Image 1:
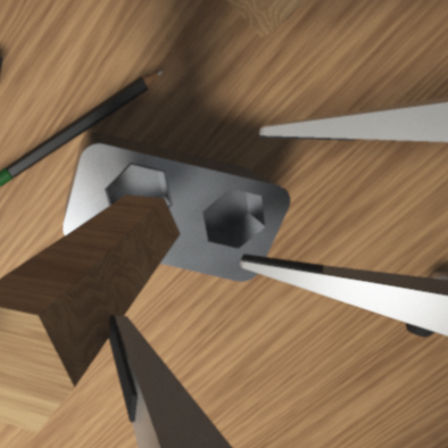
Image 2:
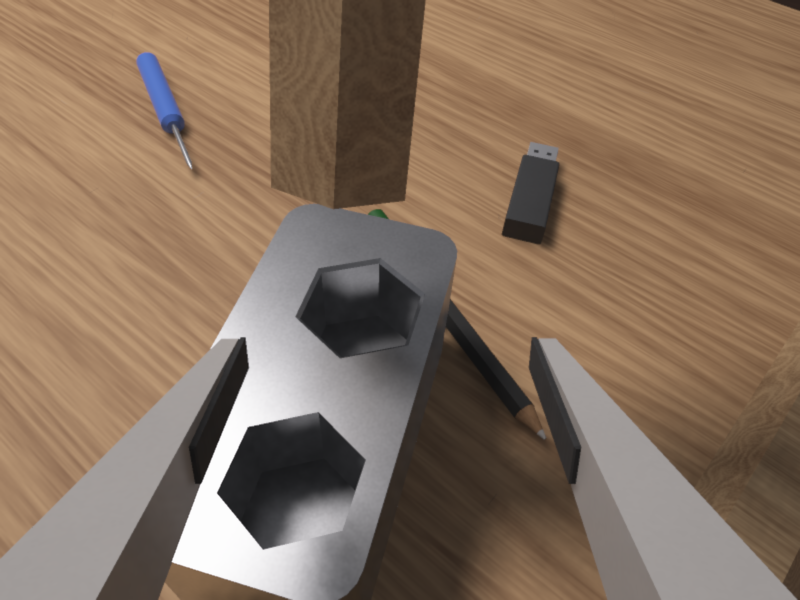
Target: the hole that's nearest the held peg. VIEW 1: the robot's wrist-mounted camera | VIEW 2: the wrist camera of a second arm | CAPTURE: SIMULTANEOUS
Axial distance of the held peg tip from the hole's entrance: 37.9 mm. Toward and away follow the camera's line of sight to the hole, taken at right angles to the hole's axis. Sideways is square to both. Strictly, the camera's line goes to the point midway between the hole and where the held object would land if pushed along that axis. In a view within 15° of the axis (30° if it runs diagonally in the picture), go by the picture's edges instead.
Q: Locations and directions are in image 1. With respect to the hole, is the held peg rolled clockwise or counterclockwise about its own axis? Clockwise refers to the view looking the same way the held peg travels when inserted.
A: counterclockwise
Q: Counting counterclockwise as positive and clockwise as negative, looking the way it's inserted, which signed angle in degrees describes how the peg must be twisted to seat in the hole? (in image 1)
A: -12°
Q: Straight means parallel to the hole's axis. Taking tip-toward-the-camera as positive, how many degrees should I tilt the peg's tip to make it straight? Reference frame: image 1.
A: 12 degrees
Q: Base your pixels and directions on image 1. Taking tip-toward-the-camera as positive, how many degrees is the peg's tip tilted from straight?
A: -12 degrees
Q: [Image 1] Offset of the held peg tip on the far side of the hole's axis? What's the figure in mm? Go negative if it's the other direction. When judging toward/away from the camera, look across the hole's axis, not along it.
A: 2.2
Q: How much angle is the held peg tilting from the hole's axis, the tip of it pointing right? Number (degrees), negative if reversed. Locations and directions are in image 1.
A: 17
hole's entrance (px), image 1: x=138, y=197
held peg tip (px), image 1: x=141, y=229
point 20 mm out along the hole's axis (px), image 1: x=144, y=208
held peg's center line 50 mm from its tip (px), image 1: x=103, y=267
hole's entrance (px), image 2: x=361, y=305
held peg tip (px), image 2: x=342, y=180
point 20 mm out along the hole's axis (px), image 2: x=360, y=250
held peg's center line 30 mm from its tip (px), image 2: x=349, y=25
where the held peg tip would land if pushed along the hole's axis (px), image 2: x=347, y=295
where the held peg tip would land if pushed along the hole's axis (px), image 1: x=132, y=205
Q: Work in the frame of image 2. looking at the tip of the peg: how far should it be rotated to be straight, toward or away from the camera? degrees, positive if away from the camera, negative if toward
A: +20°
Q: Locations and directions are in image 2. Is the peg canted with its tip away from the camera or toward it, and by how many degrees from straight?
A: Tip toward the camera, 20°
